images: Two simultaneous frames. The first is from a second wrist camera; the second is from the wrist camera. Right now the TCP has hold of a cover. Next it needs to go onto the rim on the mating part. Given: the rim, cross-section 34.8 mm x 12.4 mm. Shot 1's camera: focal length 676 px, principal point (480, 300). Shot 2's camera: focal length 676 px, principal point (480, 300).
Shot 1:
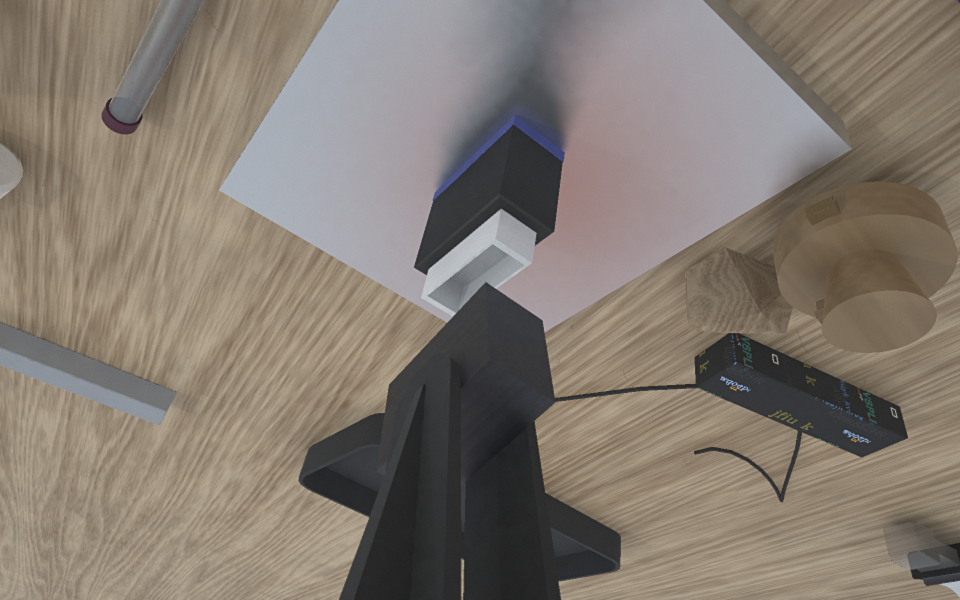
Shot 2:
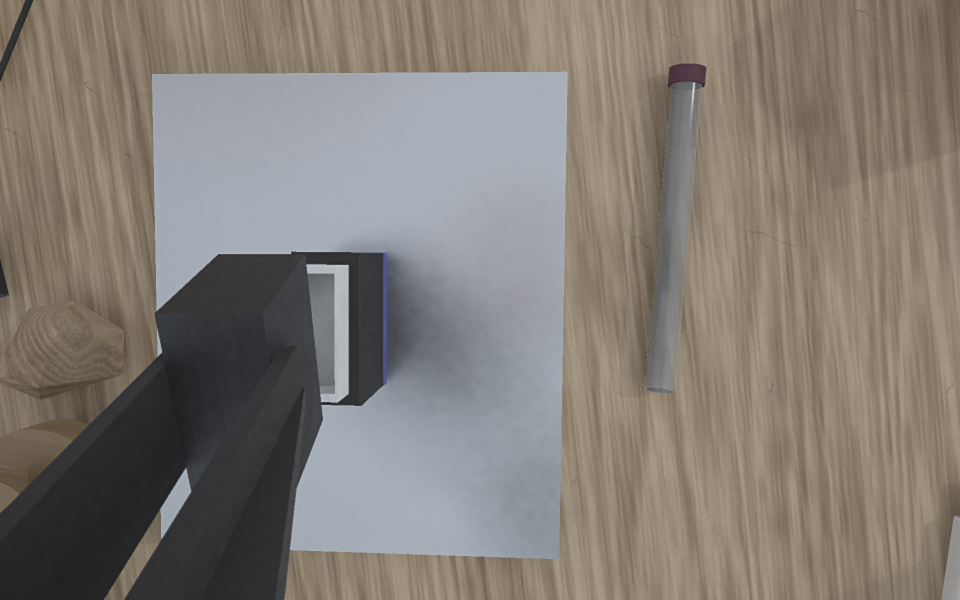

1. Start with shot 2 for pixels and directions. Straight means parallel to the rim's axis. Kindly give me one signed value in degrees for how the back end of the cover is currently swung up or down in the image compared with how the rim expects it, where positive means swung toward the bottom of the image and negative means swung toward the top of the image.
+19°

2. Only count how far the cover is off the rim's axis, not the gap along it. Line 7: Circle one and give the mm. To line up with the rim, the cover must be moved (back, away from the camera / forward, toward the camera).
Forward, toward the camera, 1.5 mm

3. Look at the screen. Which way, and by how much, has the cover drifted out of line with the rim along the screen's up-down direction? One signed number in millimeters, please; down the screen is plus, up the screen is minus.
-1.6 mm
